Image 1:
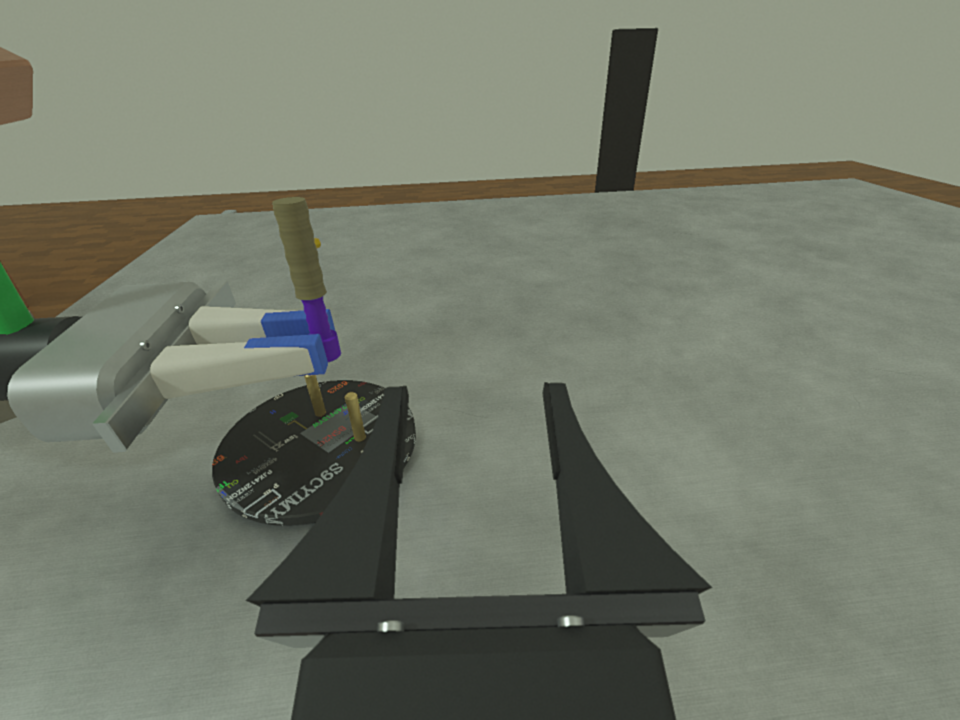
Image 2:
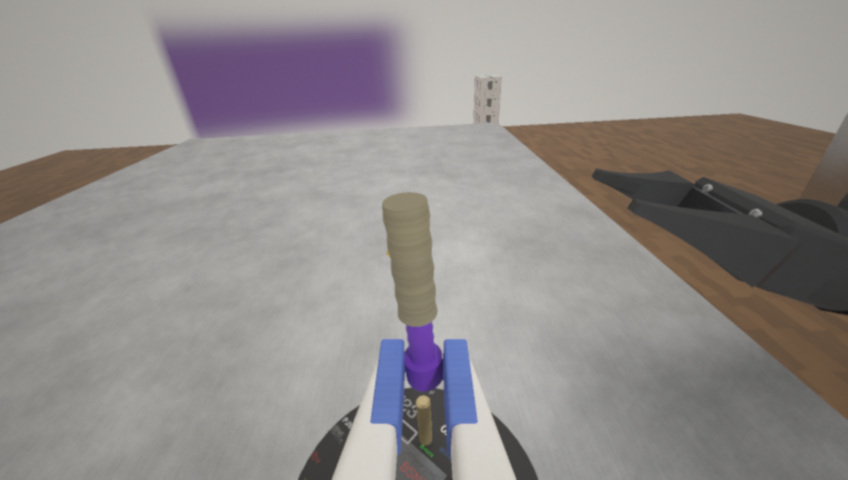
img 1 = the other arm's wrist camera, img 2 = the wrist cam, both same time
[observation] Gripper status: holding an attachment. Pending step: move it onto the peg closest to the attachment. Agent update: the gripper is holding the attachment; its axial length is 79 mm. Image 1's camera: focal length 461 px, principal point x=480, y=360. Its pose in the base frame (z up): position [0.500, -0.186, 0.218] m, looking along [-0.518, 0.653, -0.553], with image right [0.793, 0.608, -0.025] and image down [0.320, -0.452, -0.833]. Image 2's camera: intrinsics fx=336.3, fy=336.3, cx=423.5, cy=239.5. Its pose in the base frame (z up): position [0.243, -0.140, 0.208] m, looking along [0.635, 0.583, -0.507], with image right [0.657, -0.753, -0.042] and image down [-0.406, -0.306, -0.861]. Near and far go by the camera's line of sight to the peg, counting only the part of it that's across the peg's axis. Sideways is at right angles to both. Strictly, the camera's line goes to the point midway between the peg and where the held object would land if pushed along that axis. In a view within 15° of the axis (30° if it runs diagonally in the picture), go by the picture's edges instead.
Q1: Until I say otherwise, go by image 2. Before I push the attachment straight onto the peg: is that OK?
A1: Not yet. Tilt the attachment's rear end 2° right, pivoting on its bottom. Move the attachment 1.6 mm left and 7.4 mm away from the camera. Then slide it straight on.
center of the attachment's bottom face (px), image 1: x=326, y=355
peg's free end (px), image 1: x=350, y=394
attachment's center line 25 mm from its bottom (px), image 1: x=315, y=312
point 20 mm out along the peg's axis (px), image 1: x=343, y=365
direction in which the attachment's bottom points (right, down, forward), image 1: [0.03, 0.85, 0.52]
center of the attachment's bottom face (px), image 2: x=425, y=374
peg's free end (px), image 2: x=423, y=400
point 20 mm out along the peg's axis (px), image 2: x=421, y=373
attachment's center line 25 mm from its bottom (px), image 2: x=420, y=331
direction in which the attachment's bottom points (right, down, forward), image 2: [0.08, 0.86, 0.51]
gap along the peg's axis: 28.0 mm
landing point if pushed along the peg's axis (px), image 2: x=427, y=415
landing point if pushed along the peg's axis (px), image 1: x=336, y=397
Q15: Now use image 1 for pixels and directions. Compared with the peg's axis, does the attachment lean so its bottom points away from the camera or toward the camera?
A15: toward
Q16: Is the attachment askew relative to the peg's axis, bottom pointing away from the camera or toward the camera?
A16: toward
